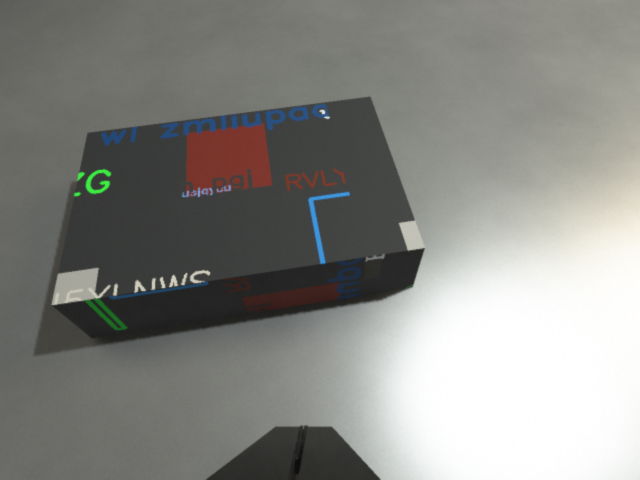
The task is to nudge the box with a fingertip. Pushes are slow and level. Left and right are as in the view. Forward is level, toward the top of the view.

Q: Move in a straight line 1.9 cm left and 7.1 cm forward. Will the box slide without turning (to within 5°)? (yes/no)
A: yes

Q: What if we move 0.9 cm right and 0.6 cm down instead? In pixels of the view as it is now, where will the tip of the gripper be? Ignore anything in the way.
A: (331, 435)
